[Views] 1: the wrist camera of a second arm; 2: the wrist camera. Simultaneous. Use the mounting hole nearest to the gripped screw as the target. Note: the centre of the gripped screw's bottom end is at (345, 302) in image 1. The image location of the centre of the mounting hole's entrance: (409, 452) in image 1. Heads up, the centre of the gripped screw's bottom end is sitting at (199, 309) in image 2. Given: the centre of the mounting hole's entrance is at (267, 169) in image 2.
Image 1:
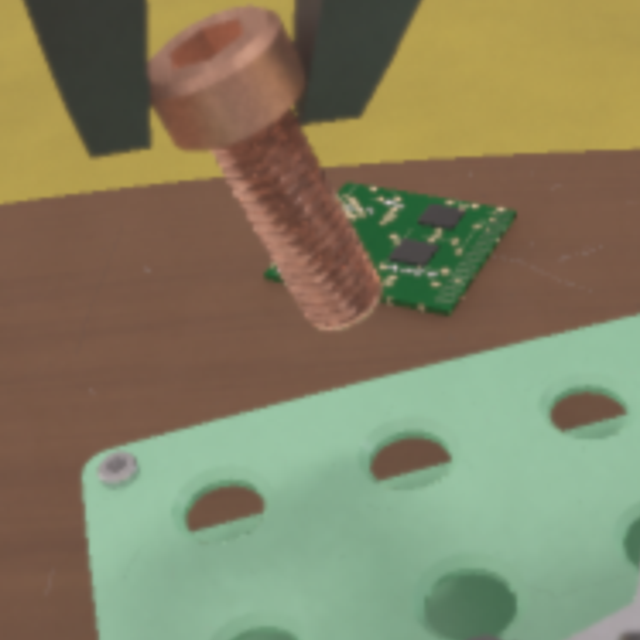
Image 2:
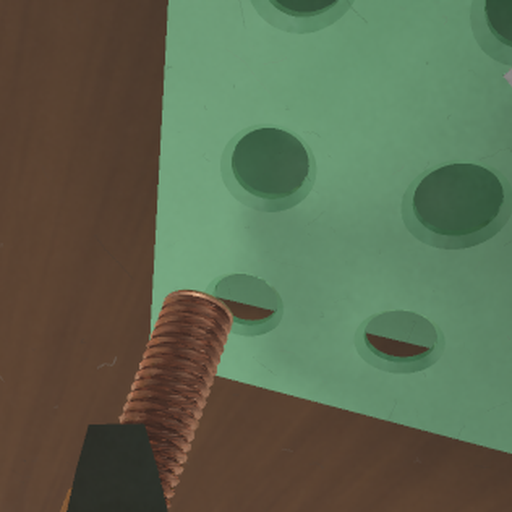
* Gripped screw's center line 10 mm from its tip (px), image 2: (176, 374)
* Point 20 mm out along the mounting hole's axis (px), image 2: (228, 256)

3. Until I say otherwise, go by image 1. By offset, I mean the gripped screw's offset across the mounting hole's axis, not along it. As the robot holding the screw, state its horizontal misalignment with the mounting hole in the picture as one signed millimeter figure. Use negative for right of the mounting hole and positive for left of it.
+5.3 mm
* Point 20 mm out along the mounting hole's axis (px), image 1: (394, 337)
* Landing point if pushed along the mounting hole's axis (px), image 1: (369, 453)

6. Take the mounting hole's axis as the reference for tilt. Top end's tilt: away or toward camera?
toward
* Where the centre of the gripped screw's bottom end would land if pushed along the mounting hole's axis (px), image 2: (249, 197)
